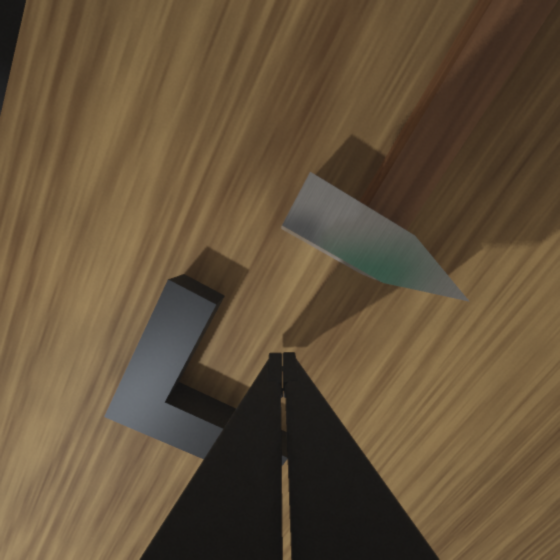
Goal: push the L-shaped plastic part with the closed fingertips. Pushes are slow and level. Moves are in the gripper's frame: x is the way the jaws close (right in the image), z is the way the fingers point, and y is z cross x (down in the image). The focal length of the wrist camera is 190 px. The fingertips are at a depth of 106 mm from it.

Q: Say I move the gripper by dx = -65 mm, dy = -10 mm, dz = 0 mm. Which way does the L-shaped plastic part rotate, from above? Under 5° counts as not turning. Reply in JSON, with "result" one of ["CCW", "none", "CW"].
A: {"result": "CCW"}
